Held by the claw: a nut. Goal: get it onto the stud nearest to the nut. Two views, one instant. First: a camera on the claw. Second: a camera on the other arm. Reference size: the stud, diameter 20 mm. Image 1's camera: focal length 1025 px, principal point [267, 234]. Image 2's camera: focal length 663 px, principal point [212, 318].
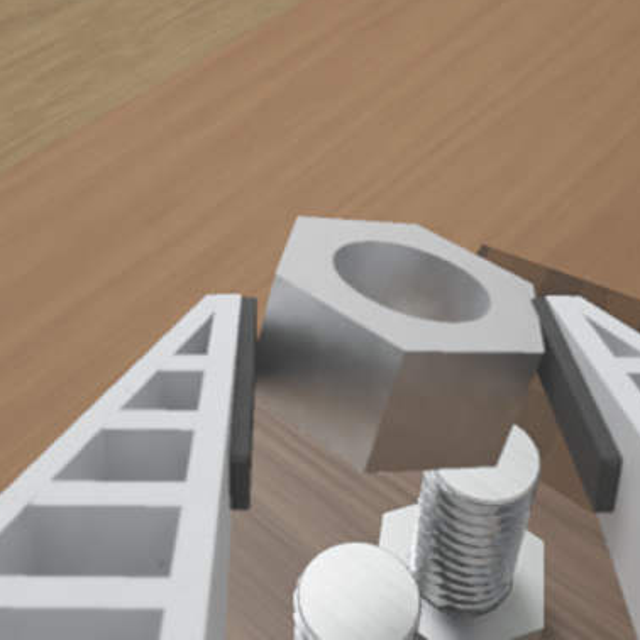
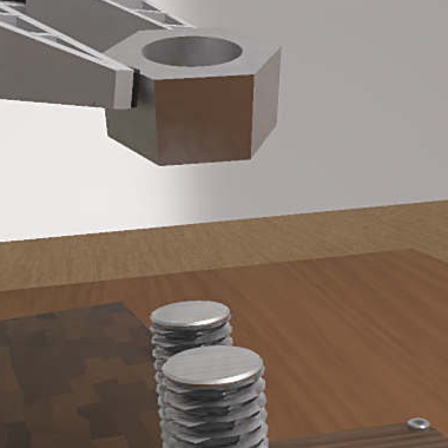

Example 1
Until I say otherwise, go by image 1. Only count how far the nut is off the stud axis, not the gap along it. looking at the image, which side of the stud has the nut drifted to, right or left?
left
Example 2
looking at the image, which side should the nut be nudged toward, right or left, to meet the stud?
right
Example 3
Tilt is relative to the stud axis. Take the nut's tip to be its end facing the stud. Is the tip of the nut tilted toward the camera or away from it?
toward
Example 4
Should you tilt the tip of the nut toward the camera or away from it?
away
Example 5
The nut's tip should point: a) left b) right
b
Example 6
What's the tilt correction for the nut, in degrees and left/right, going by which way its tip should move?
11° right
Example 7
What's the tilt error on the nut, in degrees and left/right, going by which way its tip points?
11° left
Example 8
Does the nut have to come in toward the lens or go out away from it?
in
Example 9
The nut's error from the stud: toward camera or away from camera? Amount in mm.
Away from camera, 5.4 mm.
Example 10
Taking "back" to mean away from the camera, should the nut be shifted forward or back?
forward
